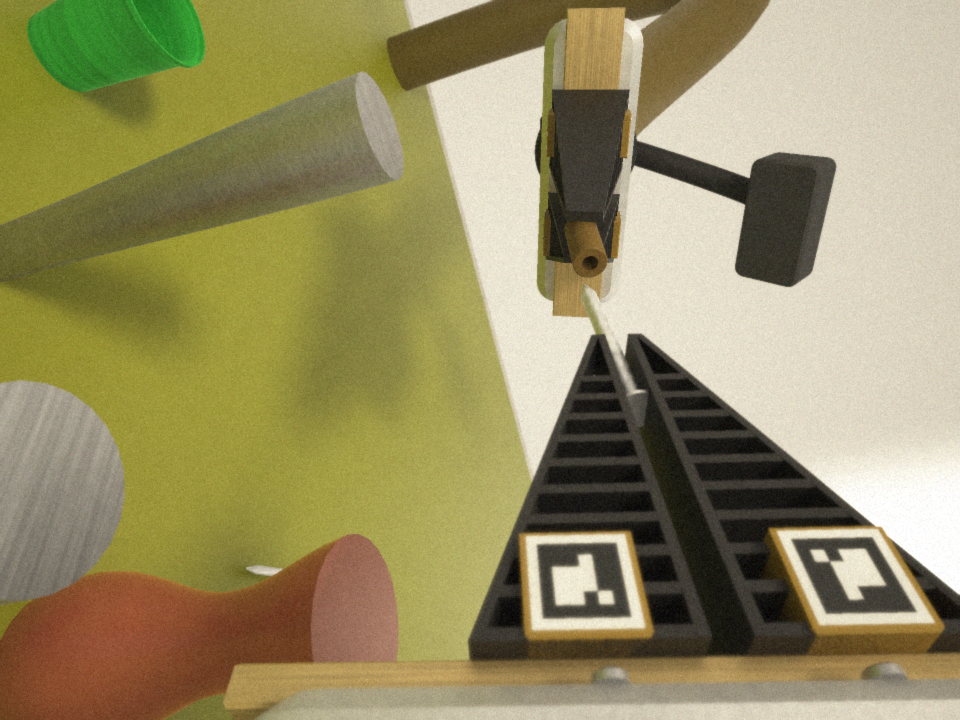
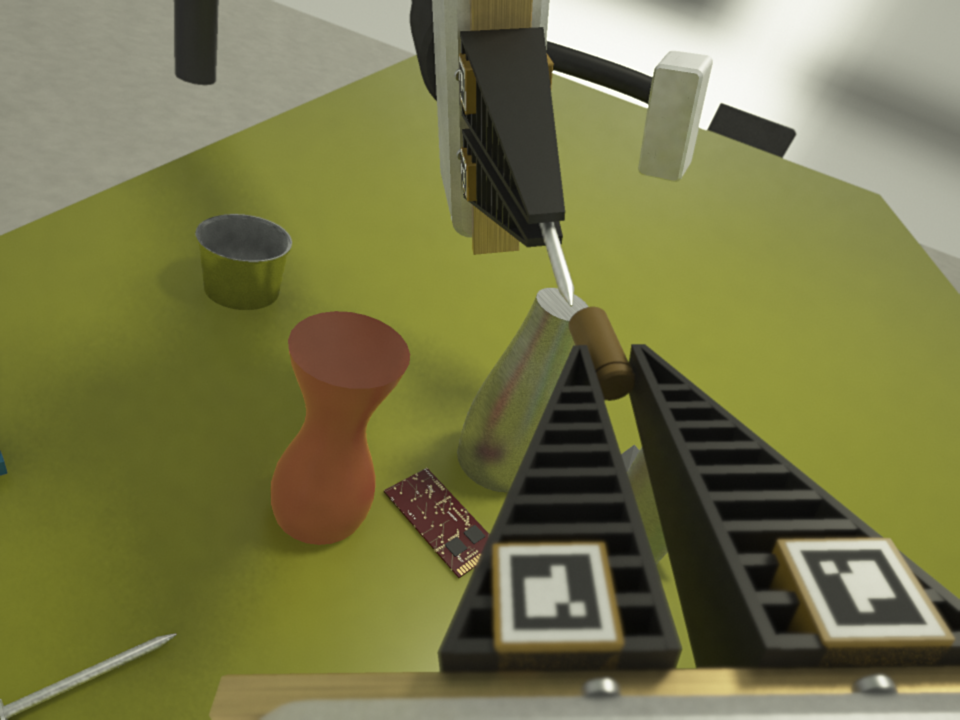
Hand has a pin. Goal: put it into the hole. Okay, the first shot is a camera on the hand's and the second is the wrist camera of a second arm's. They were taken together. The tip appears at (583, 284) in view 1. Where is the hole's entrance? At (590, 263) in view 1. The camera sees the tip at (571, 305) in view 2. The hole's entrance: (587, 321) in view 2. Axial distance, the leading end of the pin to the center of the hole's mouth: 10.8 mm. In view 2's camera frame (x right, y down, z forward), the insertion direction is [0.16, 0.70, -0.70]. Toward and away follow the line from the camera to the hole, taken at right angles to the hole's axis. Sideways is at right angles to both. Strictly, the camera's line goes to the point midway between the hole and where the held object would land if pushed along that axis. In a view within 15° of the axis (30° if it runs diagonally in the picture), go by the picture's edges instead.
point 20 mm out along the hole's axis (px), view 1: (600, 297)
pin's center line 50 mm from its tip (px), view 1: (627, 385)
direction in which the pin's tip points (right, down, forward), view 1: [-0.07, -0.57, 0.82]
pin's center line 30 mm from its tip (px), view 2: (551, 240)
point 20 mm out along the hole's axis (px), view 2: (568, 276)
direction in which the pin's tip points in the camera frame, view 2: [0.11, 0.75, -0.65]
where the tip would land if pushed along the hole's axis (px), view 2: (581, 330)
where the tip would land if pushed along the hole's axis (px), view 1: (579, 267)
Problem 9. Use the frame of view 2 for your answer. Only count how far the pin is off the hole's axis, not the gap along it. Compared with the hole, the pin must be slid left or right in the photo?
Right
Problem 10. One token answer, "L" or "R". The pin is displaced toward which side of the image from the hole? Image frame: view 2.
L
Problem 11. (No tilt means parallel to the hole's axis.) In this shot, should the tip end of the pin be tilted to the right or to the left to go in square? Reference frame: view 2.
It should be tilted to the right.
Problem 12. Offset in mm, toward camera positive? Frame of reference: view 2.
-2.5 mm
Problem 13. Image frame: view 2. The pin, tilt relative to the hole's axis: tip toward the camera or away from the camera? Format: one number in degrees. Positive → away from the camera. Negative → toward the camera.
3
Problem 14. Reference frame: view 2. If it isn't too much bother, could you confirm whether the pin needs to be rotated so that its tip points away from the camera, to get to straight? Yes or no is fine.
No
